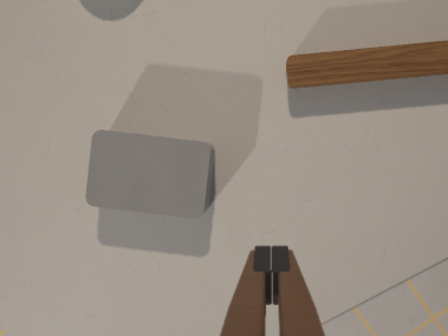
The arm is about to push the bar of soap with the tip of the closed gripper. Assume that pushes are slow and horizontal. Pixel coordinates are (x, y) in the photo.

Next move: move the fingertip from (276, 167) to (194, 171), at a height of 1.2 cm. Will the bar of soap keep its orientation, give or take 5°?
Yes.
